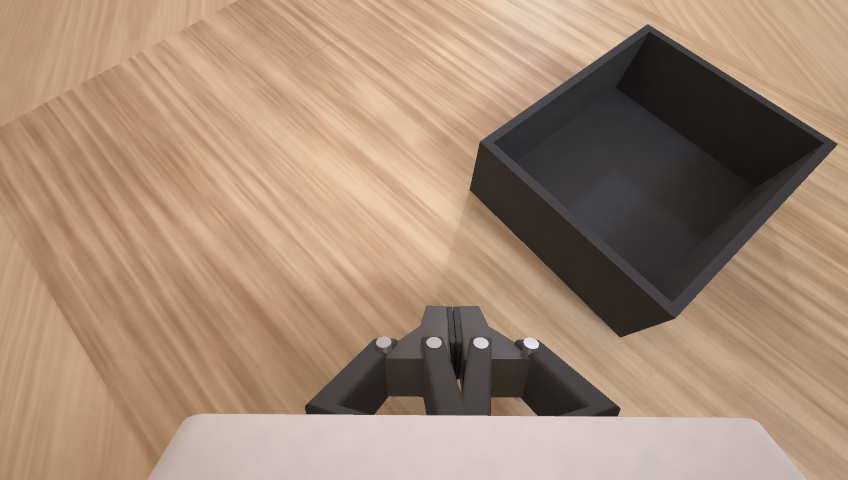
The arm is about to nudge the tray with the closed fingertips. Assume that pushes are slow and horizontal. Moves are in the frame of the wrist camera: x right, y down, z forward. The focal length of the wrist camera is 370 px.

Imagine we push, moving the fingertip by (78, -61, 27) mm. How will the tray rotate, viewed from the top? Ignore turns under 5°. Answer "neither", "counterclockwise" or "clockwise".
neither
